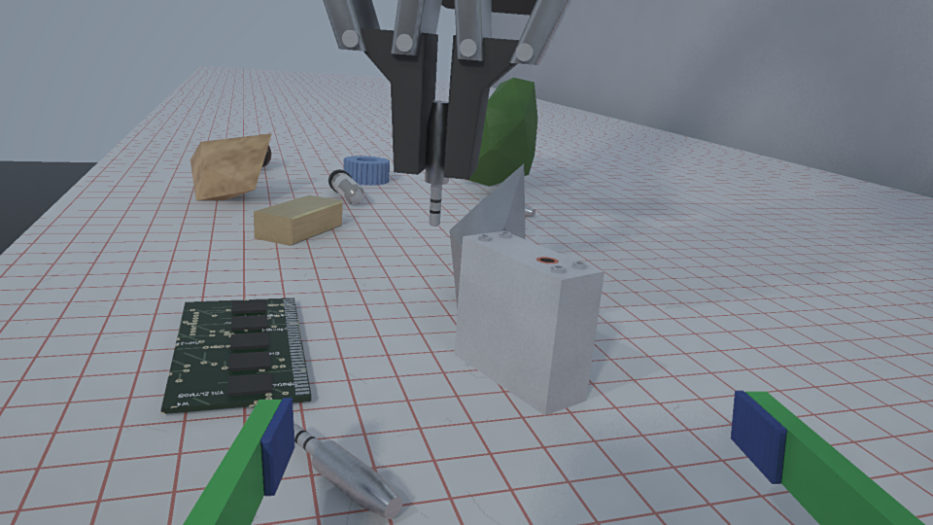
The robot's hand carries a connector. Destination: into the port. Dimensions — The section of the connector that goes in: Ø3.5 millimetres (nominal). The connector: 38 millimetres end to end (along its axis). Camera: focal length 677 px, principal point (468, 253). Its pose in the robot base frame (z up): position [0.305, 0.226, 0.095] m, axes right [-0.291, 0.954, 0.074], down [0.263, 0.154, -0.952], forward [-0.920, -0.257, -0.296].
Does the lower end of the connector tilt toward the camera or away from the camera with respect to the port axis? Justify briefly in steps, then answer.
Lower end at (434, 225)
30 mm back along its center line: (439, 128)
If it were straight, that would be at (440, 128)
The difference has a component of 0.8 px toward the camera
At about 0.5 px/mm, that's 0.8 / 0.5 = 1.6 mm
Its rear end leans asin(1.6 / 30) = 3° that way, so its lower end points away from the camera
So: away
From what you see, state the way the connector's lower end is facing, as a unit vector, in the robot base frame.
[-0.05, -0.01, -1.00]
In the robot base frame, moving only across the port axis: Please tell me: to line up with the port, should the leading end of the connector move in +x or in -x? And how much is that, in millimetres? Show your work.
Move right ≈ 33.9 mm, along [-0.24, 0.97, 0.00]
Move away from the camera ≈ -23.1 mm, along [-0.97, -0.24, 0.00]
x: 33.9 × -0.24 + -23.1 × -0.97 = 14.3 mm
So: +x, 14.3 mm
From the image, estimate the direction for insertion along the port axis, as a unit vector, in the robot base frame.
[0.00, 0.00, -1.00]
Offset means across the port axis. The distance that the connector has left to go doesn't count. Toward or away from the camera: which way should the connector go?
Toward the camera
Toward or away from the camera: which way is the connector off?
Away from the camera
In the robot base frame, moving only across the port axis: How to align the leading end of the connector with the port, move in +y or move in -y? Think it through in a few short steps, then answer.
Move right ≈ 33.9 mm, along [-0.24, 0.97, 0.00]
Move away from the camera ≈ -23.1 mm, along [-0.97, -0.24, 0.00]
y: 33.9 × 0.97 + -23.1 × -0.24 = 38.4 mm
So: +y
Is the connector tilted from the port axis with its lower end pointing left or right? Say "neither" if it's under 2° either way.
neither
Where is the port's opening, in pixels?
(547, 260)
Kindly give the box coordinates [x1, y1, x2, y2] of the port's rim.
[539, 258, 554, 262]
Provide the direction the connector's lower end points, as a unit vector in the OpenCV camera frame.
[-0.06, 0.94, 0.35]
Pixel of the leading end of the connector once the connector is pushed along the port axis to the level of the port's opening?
(434, 228)
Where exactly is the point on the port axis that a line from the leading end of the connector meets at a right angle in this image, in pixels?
(547, 256)
